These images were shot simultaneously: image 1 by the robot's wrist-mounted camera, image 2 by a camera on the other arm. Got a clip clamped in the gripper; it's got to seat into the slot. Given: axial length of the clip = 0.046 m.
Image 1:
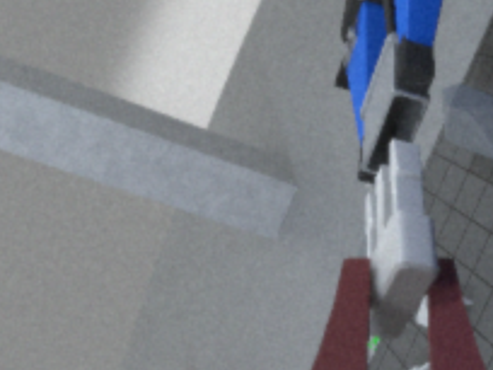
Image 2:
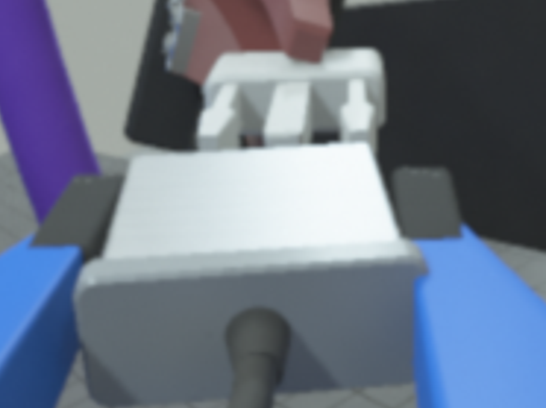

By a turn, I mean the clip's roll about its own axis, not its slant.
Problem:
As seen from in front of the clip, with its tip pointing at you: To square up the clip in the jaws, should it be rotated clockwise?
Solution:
yes
